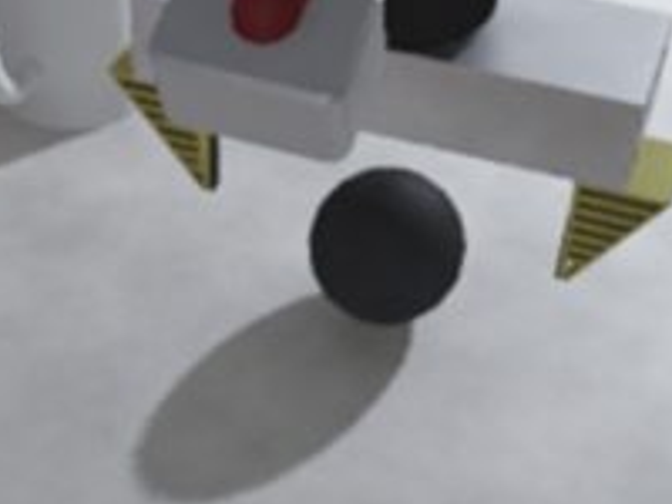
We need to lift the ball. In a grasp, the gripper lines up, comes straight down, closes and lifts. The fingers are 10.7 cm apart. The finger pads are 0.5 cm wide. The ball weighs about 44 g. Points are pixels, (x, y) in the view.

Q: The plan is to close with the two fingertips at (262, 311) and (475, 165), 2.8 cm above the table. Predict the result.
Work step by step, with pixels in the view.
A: Way in: clear.
The fingers overlap it by 2.4 cm from their tips.
Width at the pads: 5.1 cm
Once gripped, the pads press on it about 15° from head-on.
Weight: about 44 g
Center of mass: (386, 246), 0.5 cm horizontally from the middle of where it's gripped
The pads can hold that.
Answer: It's held firmly, and lifts cleanly.
